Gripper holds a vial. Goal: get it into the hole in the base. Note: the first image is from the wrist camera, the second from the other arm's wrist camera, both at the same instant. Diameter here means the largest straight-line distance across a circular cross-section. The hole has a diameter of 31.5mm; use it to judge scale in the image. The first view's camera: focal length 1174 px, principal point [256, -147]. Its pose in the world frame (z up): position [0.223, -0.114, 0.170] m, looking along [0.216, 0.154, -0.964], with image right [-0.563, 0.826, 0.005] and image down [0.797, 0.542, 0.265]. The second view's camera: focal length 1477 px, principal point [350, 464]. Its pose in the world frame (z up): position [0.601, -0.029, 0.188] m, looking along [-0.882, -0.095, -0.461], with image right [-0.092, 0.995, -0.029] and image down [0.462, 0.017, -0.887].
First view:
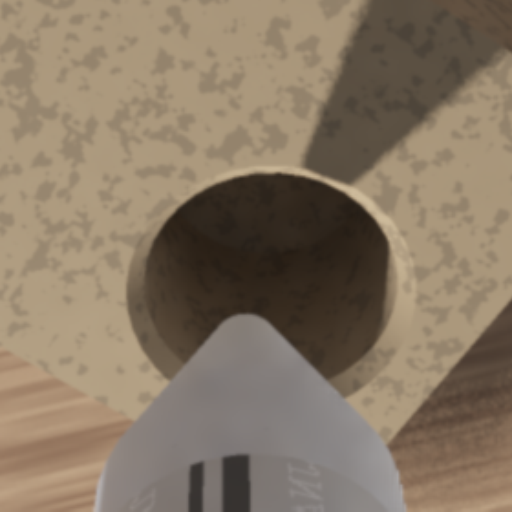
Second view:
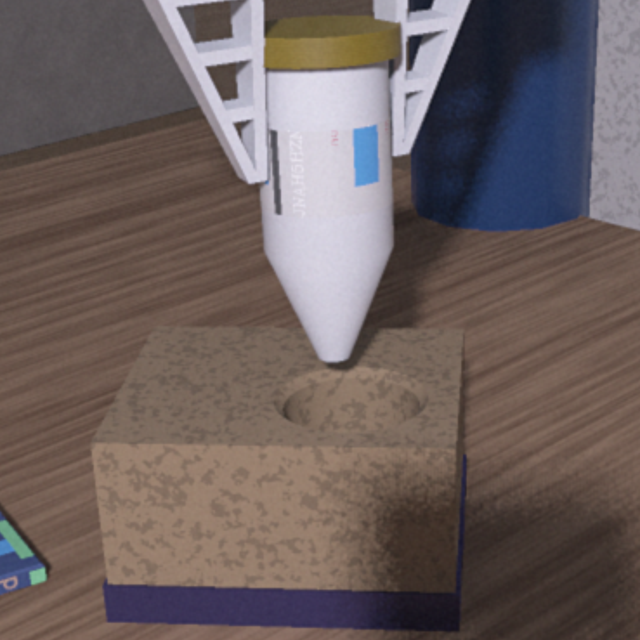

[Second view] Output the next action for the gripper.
Tilt the vial's tail end 4 deg closer to the camera, pivoting on its tip. Shift the vial 3.5 mm right. Then slide it straight in.
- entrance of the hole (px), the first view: [271, 295]
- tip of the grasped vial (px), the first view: [245, 342]
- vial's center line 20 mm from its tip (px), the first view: [248, 469]
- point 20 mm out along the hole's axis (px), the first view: [274, 414]
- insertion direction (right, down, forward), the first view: [-0.01, -0.27, 0.96]
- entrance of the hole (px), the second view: [351, 398]
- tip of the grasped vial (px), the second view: [334, 356]
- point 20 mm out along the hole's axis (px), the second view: [348, 316]
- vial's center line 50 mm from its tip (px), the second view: [323, 133]
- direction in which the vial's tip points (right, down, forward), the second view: [0.04, 0.91, 0.41]
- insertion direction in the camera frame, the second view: [0.03, 0.89, 0.46]
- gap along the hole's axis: 10.6 mm
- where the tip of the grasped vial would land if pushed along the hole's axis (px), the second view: [335, 398]
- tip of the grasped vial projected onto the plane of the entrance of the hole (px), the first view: [245, 284]

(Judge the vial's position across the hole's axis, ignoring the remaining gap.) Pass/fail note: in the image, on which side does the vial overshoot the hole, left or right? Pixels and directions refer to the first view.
Left

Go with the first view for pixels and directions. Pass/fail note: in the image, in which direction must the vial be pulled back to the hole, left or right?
Right
